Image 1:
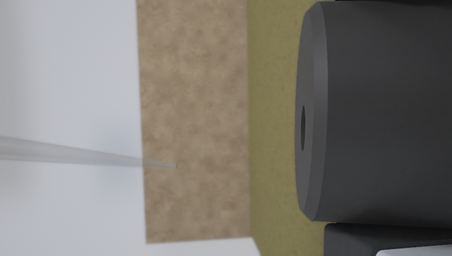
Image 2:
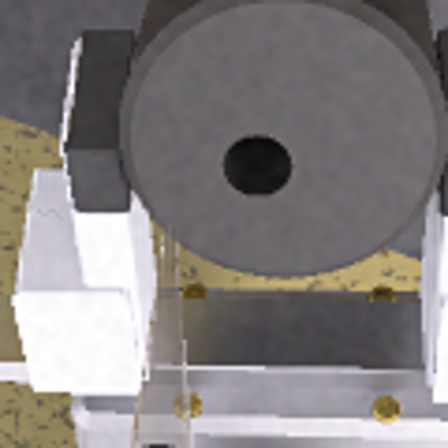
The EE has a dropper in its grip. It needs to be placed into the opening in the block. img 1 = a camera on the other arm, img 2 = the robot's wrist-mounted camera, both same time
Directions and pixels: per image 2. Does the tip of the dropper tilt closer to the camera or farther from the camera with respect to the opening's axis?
farther
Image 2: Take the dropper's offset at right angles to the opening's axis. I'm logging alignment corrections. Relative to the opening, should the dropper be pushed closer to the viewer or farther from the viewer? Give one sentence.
It should be pushed farther from the viewer.
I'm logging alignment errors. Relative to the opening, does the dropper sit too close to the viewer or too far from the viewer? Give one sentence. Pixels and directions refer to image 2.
It sits too close to the viewer.
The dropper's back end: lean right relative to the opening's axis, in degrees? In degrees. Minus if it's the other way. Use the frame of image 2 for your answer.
3
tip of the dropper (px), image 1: [177, 166]
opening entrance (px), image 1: [302, 128]
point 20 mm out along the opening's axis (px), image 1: [207, 126]
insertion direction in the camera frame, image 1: [0.99, 0.02, -0.12]
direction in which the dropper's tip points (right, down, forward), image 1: [0.98, 0.09, -0.15]
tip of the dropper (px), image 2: [169, 229]
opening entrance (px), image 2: [257, 166]
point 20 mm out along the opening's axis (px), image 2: [252, 239]
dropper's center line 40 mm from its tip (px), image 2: [162, 421]
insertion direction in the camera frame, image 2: [0.09, -0.43, 0.90]
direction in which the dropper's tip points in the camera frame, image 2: [0.03, -0.40, 0.92]
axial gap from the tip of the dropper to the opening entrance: 27.8 mm
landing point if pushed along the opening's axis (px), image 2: [186, 127]
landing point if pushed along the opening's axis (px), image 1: [299, 171]
